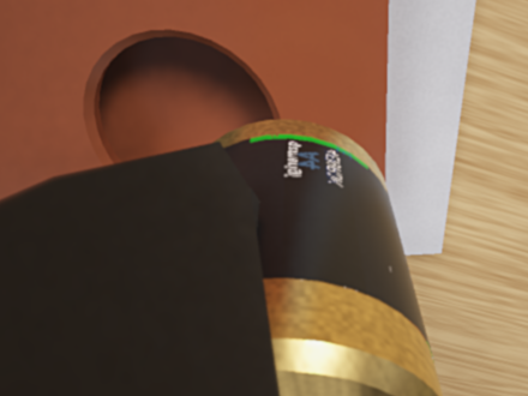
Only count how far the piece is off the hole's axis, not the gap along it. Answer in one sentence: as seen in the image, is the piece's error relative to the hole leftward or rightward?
Its error is rightward.
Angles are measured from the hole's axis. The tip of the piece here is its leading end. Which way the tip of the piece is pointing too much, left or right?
It points too much to the left.
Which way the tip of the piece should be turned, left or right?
It should be turned to the right.
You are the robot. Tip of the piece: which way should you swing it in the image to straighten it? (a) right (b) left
a
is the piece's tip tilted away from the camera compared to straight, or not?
yes
